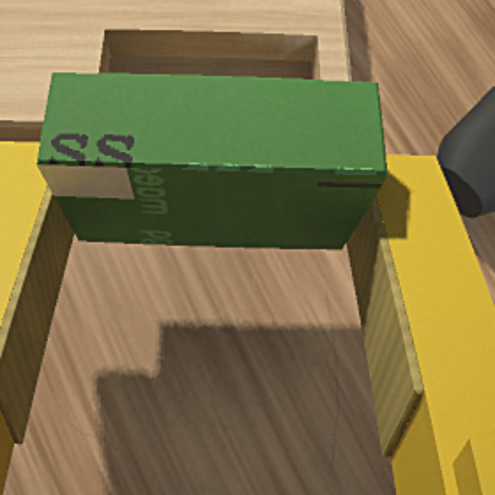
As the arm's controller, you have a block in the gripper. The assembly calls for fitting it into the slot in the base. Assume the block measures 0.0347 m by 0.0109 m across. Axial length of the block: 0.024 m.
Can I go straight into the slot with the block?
No. Move the block 1 mm to the left and 27 mm away from the viewer. Then slide it straight in.
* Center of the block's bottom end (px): (211, 209)
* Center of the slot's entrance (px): (209, 60)
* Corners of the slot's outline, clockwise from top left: (104, 29), (317, 35), (321, 94), (96, 87)
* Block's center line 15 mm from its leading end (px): (212, 160)
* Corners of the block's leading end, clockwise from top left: (88, 168), (337, 176), (341, 250), (79, 242)
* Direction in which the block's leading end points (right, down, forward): [0.00, 0.44, 0.90]
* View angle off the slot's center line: 35 deg
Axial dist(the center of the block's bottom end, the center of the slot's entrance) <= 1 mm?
No
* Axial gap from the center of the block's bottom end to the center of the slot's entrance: 5 mm
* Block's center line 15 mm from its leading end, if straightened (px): (213, 160)
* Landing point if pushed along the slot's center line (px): (211, 222)
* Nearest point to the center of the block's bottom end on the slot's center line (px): (210, 41)
